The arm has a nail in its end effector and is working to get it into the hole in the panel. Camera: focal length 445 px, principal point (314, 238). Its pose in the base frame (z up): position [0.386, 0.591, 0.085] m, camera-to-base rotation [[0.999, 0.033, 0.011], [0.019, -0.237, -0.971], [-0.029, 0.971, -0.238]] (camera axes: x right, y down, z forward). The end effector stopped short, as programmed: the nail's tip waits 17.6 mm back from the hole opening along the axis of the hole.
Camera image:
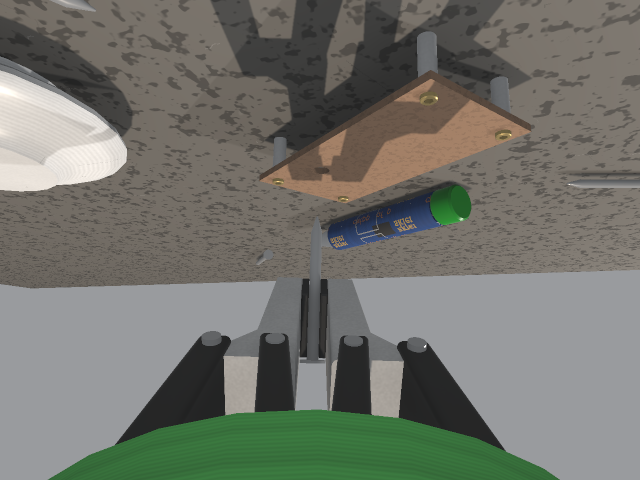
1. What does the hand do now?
It's lined up and straight, so slide it straight in.
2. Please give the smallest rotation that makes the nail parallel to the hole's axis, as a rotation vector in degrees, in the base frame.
[0, 0, 0]
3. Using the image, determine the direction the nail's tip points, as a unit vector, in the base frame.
[0.00, 0.00, -1.00]
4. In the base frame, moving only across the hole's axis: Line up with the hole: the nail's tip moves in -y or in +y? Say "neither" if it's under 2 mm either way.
neither
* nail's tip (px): (317, 216)
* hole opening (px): (320, 170)
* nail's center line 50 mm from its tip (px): (312, 362)
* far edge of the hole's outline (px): (320, 173)
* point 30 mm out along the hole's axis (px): (318, 250)
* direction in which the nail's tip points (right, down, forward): [0.03, -0.97, 0.24]
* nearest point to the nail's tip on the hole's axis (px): (319, 216)
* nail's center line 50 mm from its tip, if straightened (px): (312, 362)
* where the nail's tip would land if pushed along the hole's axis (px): (318, 170)
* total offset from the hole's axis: 0.8 mm
